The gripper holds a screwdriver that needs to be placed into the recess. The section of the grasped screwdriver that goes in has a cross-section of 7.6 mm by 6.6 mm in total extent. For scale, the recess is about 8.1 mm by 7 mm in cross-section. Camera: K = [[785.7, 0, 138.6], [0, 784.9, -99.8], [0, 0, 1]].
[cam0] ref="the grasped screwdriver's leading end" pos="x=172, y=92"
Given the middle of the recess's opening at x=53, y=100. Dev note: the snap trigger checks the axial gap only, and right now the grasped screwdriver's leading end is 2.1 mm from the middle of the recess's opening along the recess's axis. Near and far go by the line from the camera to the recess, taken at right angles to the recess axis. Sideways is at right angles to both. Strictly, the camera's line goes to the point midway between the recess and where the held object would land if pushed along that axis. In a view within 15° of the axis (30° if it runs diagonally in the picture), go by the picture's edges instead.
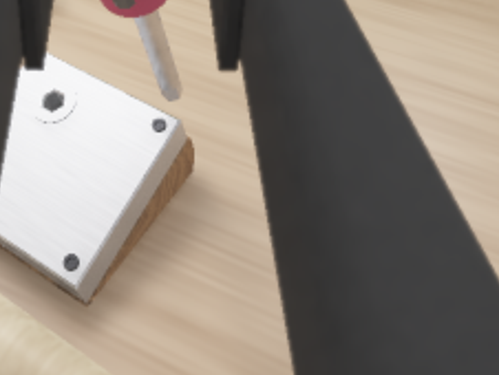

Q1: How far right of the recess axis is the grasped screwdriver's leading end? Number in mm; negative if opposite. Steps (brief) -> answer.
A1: Tip at x=172, y=92, recess at x=53, y=100
Gap along the axis ≈ 2.1 mm
Pushed straight in, it lands at x=173, y=95
Its miss has a component of 112.5 px right
Scale that way ≈ 2.86 px/mm
Offset = 112.5 / 2.86 = 39.3 mm
So: 39.3

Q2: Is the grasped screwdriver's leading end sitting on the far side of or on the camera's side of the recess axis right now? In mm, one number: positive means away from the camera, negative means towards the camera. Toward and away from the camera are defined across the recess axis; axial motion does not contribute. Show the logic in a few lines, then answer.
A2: Tip at x=172, y=92, recess at x=53, y=100
Gap along the axis ≈ 2.1 mm
Pushed straight in, it lands at x=173, y=95
Its miss has a component of 45.6 px towards the camera
Scale that way ≈ 2.47 px/mm
Offset = 45.6 / 2.47 = 18.5 mm
So: -18.5

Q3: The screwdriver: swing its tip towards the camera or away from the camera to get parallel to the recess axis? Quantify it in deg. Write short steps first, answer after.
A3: If it were straight, the screwdriver would be seen about 30° from end-on
It's seen about 25° from end-on
Its tail end leans 30 - 25 = 5° towards the camera, so its tip points away from the camera
So: towards, 5 degrees

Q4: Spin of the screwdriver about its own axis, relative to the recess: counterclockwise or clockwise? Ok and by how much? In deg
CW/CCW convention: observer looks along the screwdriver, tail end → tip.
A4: Unclear from this view: probably between 18 degrees clockwise and 11 degrees counterclockwise. A closer look or another angle would help.

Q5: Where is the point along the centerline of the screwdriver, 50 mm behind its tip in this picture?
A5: x=149, y=24

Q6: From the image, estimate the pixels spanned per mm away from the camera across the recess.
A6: 2.4

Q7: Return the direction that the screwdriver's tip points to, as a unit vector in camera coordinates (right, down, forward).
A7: [0.17, 0.60, 0.78]

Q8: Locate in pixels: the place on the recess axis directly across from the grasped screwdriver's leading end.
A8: x=51, y=97

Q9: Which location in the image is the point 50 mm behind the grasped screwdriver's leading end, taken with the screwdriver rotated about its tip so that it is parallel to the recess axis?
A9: x=146, y=10
